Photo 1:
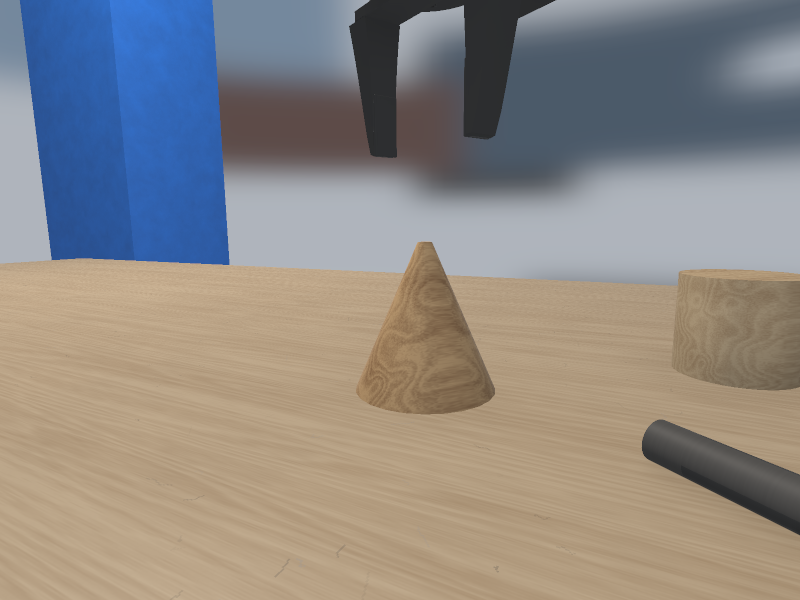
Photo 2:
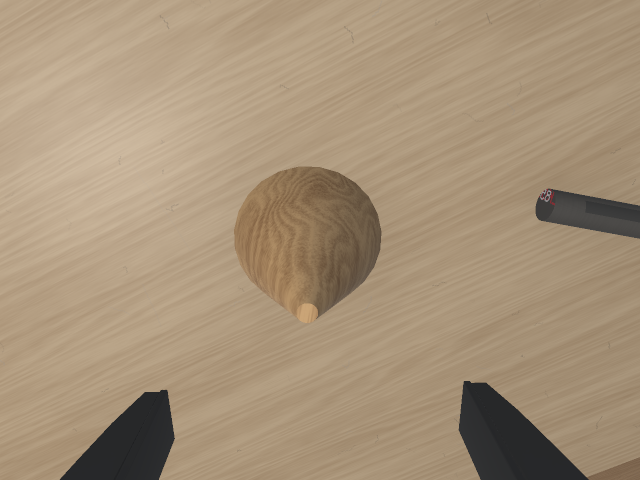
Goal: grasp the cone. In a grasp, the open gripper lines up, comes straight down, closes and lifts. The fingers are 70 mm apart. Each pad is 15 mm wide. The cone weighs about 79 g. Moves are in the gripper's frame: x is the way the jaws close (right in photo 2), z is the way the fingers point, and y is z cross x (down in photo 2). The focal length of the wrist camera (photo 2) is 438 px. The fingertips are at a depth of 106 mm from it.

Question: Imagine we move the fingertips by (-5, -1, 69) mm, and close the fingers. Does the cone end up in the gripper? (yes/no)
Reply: yes

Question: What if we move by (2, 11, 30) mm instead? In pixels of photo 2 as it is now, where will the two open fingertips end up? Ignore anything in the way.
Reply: (210, 376) and (433, 370)

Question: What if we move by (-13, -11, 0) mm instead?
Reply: (108, 377) and (408, 369)

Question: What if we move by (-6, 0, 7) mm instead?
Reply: (158, 395) and (430, 387)
